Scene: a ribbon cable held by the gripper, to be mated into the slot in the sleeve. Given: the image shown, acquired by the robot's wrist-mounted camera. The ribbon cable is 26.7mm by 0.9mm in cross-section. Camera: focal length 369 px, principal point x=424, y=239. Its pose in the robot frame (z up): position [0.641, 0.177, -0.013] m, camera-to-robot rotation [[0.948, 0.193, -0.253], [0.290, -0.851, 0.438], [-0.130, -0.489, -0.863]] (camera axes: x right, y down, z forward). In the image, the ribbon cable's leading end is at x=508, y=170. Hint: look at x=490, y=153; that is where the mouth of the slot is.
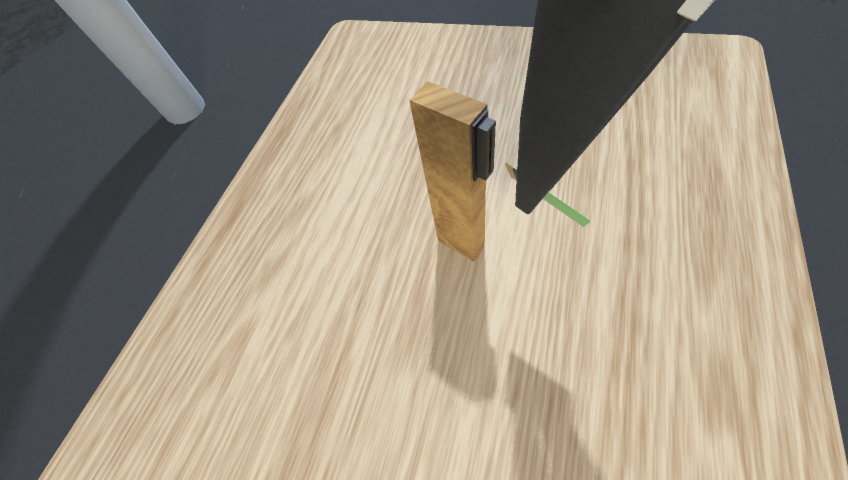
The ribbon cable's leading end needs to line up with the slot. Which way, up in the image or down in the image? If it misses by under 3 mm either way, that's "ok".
Up
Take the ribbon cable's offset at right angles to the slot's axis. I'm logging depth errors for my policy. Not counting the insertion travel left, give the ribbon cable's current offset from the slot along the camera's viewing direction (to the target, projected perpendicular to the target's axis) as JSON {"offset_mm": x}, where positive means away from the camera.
{"offset_mm": 5}
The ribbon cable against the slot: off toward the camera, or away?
away
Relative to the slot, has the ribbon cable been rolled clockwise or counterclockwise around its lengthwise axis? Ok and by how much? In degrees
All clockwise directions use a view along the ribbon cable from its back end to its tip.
Counterclockwise, 27°
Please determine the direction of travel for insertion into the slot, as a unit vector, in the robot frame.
[-0.94, 0.34, 0.00]
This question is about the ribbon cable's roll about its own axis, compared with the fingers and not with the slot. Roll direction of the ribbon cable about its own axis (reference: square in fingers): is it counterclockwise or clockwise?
Counterclockwise
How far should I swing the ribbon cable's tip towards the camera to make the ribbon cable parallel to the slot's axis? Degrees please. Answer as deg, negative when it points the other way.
-4
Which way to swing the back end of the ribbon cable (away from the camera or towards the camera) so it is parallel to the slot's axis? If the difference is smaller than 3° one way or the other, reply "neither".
Towards
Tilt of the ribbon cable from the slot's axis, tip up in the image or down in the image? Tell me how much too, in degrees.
Up, 10°
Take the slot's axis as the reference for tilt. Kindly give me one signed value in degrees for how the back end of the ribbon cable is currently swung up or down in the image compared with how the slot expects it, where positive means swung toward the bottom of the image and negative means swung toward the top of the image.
+10°
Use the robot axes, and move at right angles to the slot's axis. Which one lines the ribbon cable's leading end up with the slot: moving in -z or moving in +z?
+z
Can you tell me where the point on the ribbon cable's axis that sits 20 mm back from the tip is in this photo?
x=544, y=195
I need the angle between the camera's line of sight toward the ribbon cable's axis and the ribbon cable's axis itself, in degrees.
78°
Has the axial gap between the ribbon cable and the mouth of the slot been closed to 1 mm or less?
No
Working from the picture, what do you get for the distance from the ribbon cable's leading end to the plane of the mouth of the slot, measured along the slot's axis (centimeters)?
1.0 cm
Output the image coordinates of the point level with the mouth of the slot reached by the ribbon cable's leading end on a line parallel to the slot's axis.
x=490, y=162
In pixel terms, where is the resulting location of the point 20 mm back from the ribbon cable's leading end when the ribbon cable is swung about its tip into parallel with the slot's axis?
x=548, y=188
